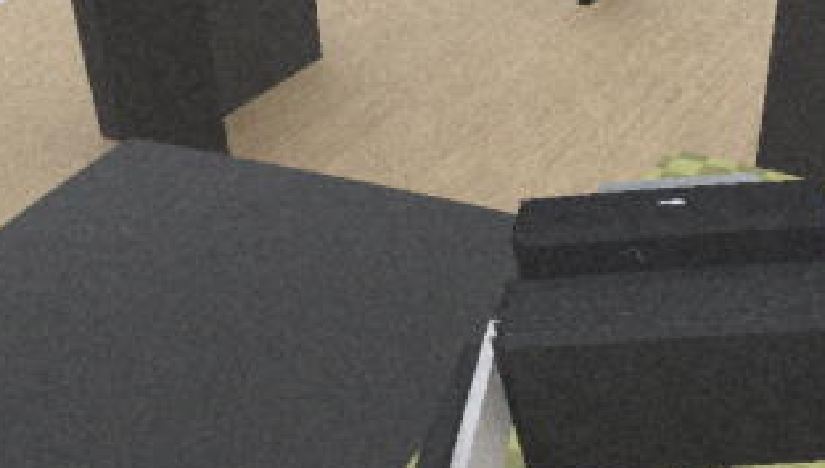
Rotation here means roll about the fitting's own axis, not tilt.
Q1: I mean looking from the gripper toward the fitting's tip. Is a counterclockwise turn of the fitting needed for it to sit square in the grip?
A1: no

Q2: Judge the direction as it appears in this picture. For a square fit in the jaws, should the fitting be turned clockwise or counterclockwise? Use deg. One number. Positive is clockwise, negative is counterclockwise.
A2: 4

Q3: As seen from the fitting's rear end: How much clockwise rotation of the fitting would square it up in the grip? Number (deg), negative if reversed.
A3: 4
